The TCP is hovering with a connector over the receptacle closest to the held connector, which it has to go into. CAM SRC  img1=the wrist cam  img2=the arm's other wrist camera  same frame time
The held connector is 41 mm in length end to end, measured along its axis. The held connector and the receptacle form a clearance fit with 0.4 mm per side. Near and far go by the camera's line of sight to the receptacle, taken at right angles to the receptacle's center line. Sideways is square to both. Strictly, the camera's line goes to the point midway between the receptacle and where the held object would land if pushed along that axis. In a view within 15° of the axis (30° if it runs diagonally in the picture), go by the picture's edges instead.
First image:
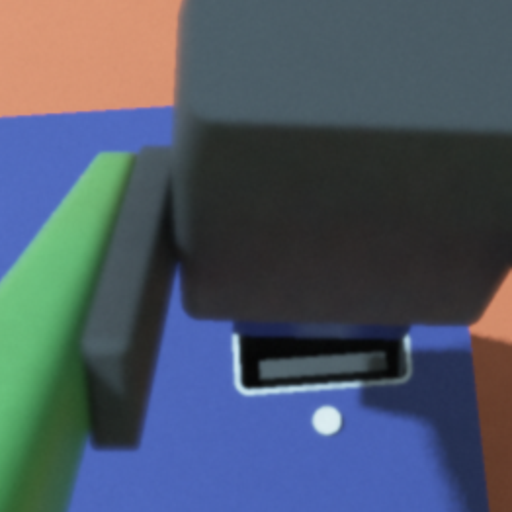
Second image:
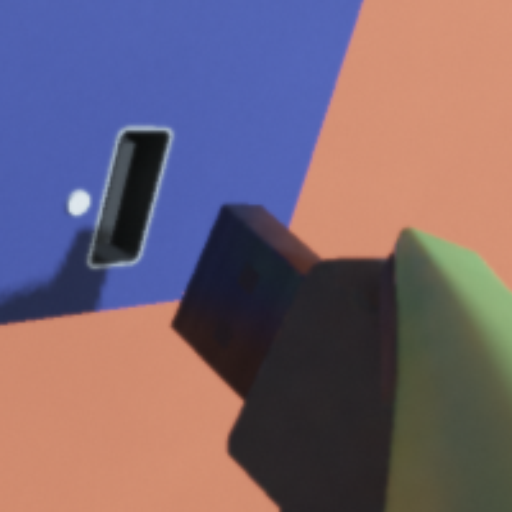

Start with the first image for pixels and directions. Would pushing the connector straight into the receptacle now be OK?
No. Tilt the connector's rear end 5° left, pivoting on its tip. Turn it 4° counterclockwise, as seen from its rear end. Then push it straight in.
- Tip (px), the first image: (320, 306)
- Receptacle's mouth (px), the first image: (322, 351)
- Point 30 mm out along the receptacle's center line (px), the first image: (316, 213)
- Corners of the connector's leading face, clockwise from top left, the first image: (233, 272), (406, 277), (407, 340), (231, 336)
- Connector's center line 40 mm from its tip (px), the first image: (382, 48)
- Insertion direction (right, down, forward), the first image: [-0.02, 0.38, 0.93]
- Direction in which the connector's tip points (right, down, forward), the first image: [-0.10, 0.37, 0.92]
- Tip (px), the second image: (213, 265)
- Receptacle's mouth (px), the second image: (129, 198)
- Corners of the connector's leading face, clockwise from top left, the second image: (220, 201), (261, 203), (207, 323), (167, 326)
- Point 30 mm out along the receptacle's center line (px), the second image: (367, 386)
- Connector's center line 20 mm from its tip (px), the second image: (373, 417)
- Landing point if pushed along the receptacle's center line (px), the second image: (129, 198)
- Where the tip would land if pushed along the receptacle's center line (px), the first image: (322, 351)
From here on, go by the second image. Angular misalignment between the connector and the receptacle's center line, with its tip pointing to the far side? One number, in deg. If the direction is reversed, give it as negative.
-2
